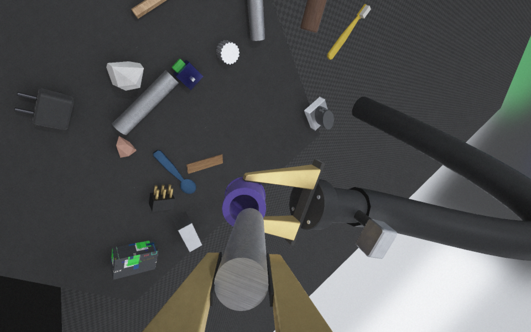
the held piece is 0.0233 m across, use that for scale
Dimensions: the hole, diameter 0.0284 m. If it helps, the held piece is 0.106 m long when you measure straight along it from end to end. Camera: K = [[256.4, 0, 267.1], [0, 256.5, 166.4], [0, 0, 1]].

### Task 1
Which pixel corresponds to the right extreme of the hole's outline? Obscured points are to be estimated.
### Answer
(258, 209)
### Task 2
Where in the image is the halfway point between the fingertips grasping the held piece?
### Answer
(244, 257)
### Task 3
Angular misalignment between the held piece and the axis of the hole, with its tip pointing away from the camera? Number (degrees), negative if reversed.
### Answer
9
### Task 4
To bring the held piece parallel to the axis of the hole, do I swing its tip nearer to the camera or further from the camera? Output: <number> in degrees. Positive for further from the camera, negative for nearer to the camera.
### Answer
-9
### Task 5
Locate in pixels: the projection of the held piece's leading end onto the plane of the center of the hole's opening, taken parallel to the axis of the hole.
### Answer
(250, 209)
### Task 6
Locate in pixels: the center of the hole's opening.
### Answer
(244, 208)
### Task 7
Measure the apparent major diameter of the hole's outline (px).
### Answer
30 px
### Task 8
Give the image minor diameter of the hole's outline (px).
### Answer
28 px
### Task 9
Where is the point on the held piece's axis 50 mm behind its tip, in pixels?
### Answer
(247, 241)
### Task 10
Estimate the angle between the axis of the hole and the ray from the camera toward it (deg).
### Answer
21°
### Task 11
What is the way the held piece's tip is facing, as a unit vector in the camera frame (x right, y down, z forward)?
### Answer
[-0.03, -0.04, 1.00]
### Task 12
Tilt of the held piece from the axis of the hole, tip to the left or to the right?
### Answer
right
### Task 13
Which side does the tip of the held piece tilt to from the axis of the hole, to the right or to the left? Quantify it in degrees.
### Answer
right, 2°
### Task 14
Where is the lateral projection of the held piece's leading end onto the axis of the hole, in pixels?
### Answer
(243, 221)
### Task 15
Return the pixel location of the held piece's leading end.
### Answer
(249, 221)
